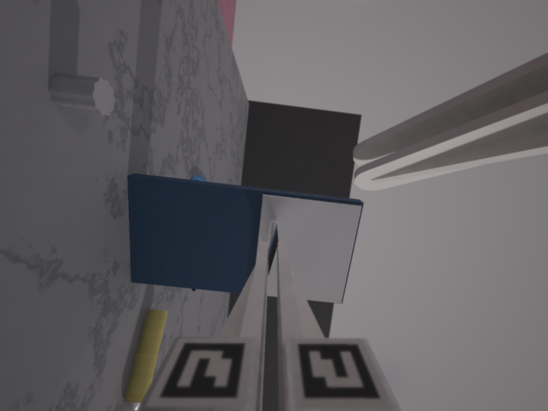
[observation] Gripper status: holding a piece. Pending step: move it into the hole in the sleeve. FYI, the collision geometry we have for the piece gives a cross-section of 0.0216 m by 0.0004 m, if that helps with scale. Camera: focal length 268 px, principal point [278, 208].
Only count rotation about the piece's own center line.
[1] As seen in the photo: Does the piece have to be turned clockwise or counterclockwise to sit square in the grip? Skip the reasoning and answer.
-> Counterclockwise
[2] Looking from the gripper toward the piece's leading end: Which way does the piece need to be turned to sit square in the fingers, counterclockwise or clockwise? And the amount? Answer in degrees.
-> Counterclockwise, 14.6°
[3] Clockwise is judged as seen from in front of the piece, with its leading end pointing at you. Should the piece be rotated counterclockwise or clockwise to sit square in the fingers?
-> Clockwise
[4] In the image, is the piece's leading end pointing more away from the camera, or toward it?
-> Away
